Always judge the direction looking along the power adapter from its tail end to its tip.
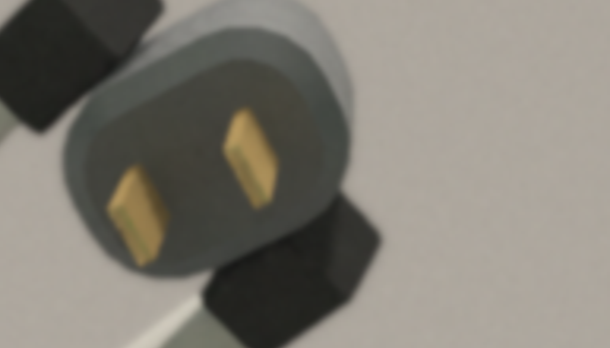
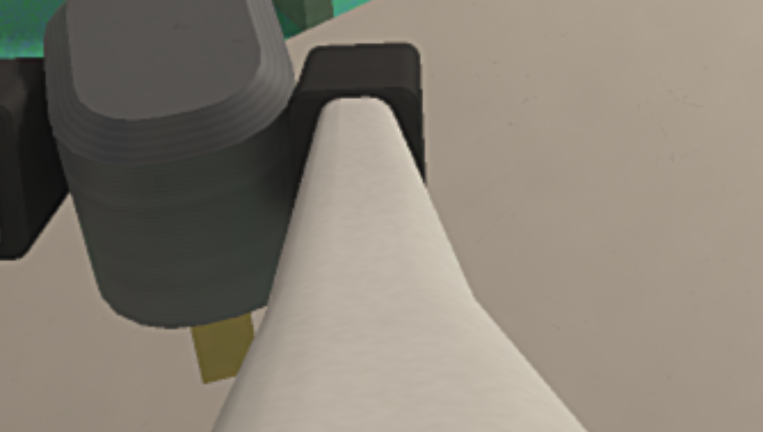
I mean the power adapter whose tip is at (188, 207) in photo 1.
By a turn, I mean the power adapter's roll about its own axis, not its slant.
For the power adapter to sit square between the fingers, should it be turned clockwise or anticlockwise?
Clockwise
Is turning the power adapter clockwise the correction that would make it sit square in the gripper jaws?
Yes
